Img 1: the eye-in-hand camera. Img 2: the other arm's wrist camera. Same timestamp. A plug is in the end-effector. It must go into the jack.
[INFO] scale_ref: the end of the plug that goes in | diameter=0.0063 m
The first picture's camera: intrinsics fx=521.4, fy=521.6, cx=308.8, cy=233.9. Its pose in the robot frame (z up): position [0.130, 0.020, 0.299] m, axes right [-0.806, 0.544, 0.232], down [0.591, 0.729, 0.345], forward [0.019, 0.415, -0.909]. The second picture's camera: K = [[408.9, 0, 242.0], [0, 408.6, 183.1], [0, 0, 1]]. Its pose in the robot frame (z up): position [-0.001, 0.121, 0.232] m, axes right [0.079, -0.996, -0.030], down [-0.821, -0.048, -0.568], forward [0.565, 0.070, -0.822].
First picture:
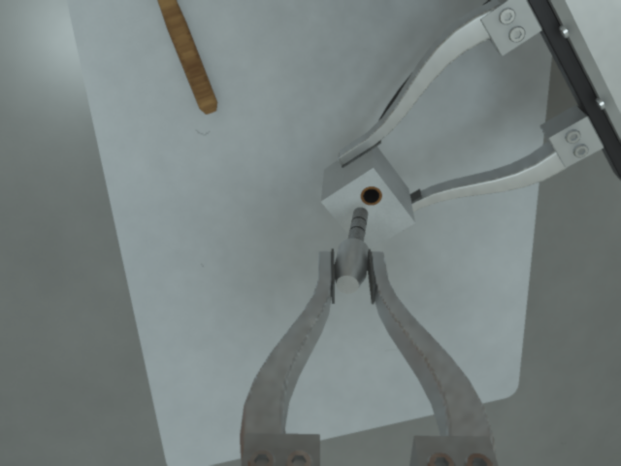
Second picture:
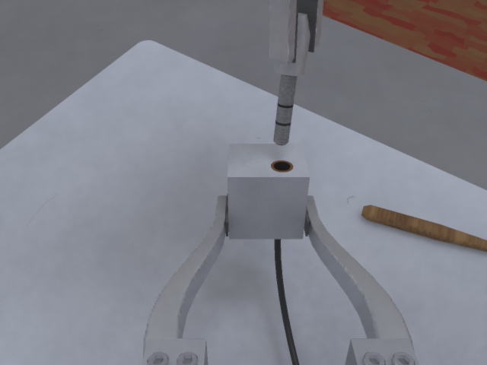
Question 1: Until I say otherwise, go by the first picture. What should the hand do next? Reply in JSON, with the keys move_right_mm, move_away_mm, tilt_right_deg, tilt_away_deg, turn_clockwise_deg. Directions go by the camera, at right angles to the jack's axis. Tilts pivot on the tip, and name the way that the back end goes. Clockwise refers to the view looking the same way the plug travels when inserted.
{"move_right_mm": 4.8, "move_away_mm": -3.6, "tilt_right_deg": 6, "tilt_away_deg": 1, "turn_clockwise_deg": 0}
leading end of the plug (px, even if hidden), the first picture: (360, 212)
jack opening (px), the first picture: (371, 195)
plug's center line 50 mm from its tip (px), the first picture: (347, 283)
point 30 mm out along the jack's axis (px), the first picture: (373, 232)
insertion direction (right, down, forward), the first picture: [0.07, -0.53, 0.84]
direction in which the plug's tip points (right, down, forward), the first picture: [0.17, -0.52, 0.83]
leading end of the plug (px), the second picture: (280, 143)
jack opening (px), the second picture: (281, 166)
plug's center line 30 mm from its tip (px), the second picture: (289, 71)
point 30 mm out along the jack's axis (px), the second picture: (286, 98)
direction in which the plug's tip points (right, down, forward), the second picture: [-0.06, 0.86, 0.50]
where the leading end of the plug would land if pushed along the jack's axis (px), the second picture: (279, 158)
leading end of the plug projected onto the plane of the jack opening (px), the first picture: (360, 203)
